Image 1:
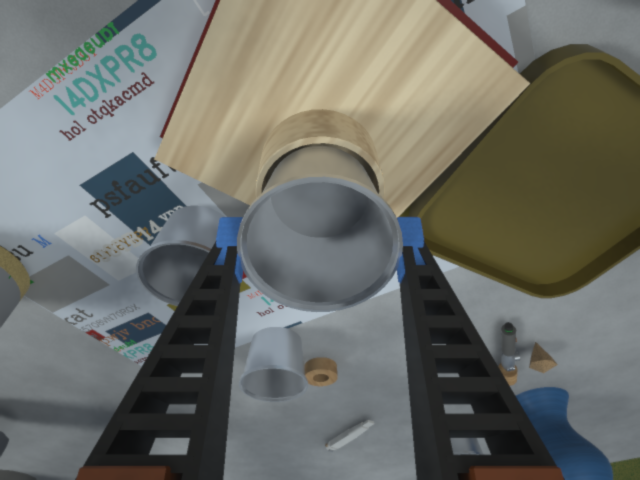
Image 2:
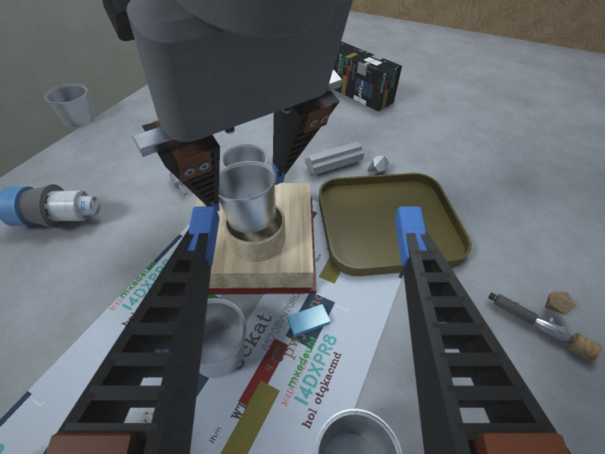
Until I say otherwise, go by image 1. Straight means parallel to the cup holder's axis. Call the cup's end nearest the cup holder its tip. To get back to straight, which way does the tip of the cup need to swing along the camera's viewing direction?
Toward the camera

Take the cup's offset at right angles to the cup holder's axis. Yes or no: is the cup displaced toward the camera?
Yes

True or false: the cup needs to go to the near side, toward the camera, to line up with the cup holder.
False

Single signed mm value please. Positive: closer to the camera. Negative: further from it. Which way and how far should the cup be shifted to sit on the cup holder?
-2.5
